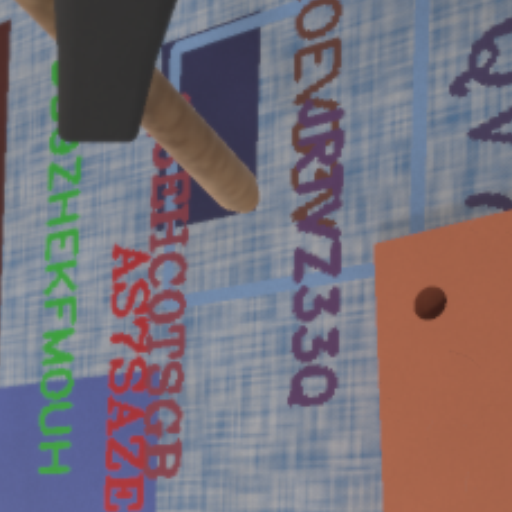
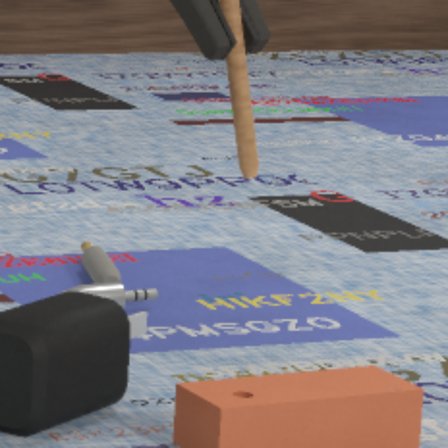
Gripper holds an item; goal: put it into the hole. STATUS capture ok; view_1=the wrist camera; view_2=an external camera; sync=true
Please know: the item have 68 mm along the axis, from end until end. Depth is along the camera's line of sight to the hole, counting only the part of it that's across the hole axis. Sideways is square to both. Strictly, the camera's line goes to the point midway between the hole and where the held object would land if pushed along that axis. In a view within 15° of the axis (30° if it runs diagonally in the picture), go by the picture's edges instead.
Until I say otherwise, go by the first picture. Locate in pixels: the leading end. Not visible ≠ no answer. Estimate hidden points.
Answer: [247, 200]
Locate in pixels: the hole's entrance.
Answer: [430, 303]
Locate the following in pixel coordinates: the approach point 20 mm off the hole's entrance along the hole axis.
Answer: [373, 276]
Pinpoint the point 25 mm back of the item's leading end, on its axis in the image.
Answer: [155, 104]
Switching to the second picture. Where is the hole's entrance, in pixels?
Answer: [243, 394]
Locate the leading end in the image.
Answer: [250, 177]
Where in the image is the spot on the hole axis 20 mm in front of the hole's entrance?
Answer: [247, 320]
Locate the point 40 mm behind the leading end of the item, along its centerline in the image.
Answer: [231, 25]
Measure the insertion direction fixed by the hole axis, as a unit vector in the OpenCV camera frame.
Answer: [-0.05, 0.99, 0.13]
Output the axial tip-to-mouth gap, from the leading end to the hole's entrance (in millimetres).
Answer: 58.0 mm
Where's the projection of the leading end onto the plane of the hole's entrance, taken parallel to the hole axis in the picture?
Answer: [236, 393]
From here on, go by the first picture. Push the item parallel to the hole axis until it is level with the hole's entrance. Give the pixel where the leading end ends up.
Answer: [440, 295]
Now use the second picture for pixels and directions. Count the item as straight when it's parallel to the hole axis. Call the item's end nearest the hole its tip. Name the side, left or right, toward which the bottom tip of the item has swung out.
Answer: right
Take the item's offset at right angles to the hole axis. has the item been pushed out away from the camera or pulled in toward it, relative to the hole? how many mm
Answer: pushed out away from the camera, 1.0 mm
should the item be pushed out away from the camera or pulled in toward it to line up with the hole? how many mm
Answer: pulled in toward the camera, 1.0 mm
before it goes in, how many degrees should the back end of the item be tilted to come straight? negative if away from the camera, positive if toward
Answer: +4°
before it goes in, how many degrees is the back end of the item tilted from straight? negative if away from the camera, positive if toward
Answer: -4°
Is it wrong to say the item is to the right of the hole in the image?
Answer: Yes
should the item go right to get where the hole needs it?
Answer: yes
